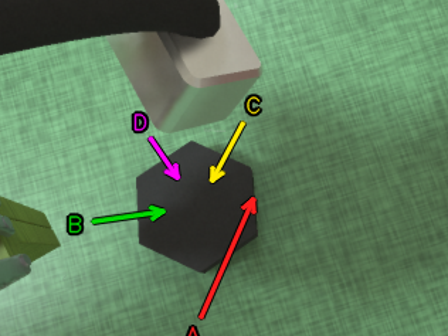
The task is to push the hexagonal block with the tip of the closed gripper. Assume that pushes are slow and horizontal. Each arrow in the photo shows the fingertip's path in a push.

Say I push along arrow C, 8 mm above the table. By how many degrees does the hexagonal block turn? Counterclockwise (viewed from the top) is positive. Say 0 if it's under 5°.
0
